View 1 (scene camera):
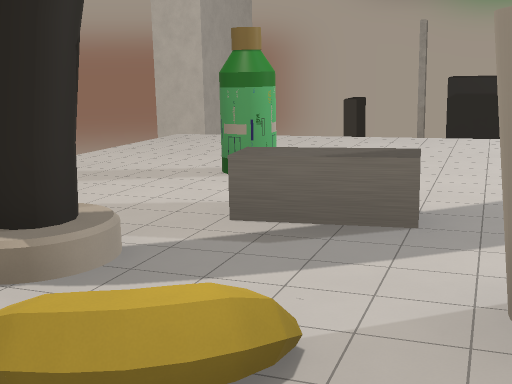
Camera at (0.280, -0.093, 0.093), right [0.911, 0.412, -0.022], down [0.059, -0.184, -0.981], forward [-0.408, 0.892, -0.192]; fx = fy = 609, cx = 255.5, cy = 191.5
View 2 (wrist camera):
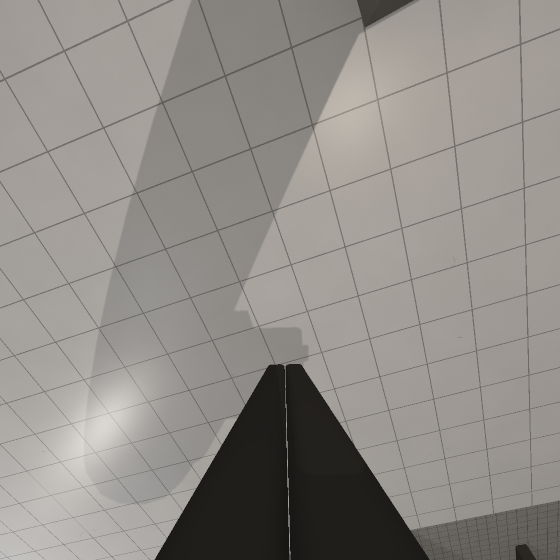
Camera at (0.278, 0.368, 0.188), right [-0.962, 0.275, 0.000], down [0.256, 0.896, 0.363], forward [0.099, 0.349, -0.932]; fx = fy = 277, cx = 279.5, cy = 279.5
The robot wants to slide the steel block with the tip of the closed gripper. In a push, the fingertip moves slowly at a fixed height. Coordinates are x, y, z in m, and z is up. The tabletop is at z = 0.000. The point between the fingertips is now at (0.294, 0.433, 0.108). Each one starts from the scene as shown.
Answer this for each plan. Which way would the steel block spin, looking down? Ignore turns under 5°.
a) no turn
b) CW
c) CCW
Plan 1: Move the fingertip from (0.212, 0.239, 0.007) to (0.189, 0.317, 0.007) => c
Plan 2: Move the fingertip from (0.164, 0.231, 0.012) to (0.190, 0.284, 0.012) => c
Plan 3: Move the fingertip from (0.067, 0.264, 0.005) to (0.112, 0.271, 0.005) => a
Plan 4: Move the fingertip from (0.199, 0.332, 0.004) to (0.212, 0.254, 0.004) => b
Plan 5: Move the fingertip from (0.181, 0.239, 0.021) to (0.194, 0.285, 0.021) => c
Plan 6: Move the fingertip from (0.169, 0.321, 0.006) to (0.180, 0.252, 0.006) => b
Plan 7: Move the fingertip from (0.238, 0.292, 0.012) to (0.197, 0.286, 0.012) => a
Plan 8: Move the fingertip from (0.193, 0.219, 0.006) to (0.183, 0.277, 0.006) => c
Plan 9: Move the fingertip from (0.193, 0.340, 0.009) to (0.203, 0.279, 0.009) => b
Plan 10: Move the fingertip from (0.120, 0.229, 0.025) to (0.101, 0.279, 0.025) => b
